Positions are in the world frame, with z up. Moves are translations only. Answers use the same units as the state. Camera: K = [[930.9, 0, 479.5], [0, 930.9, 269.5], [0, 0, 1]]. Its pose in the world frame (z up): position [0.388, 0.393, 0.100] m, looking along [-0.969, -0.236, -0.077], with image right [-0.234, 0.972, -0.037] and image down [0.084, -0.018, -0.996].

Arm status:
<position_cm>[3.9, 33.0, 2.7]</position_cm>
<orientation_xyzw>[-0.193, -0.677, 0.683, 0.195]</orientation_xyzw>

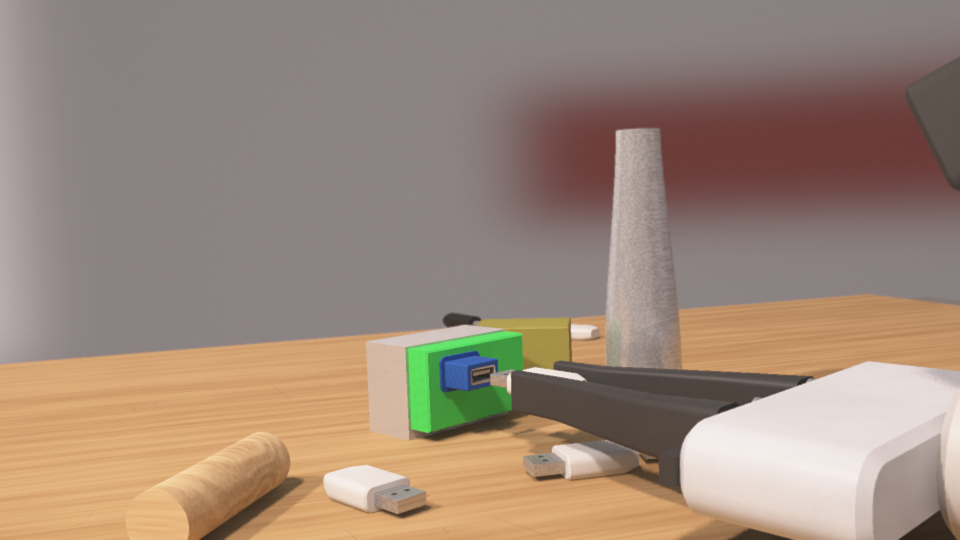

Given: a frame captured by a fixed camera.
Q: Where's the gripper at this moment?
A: [3.9, 33.0, 2.7]
